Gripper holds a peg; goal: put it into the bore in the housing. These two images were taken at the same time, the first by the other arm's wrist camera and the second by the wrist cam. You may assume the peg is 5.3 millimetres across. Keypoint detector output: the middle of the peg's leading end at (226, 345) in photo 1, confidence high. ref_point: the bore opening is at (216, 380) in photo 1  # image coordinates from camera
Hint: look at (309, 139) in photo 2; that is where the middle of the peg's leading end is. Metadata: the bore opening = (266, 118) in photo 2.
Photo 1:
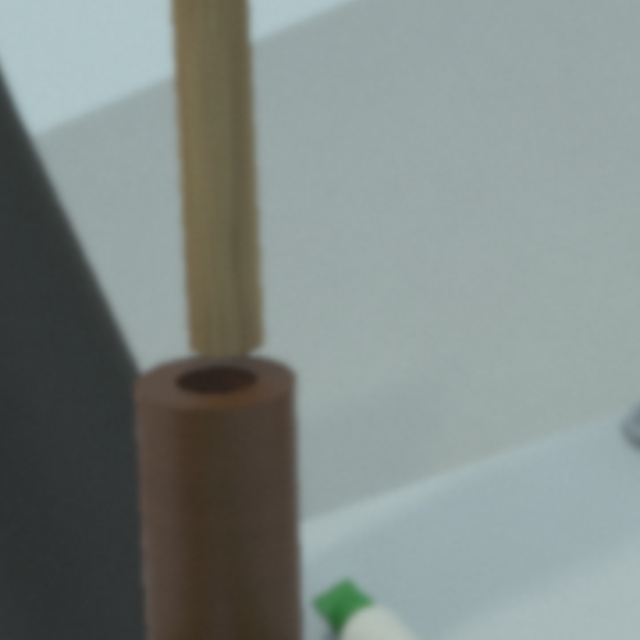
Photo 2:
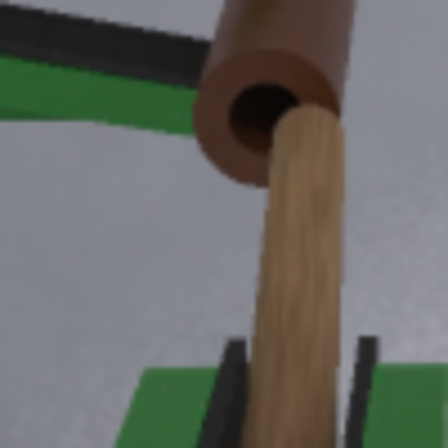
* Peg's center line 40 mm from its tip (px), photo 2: (292, 384)
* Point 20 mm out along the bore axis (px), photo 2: (244, 225)
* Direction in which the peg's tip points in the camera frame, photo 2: [-0.07, -0.21, 0.98]
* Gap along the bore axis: 1 mm
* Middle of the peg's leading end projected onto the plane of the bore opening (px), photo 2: (310, 133)
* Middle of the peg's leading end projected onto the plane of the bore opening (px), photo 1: (227, 363)
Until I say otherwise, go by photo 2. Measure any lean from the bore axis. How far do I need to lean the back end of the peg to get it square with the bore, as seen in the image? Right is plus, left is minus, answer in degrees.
-2°
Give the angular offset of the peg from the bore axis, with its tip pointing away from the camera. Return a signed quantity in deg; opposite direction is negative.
+1
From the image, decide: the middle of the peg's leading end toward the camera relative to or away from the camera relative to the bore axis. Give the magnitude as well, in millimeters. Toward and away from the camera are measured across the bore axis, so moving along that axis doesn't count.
Away, 1 mm
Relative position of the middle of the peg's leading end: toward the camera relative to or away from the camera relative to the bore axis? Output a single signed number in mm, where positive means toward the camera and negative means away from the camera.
-1
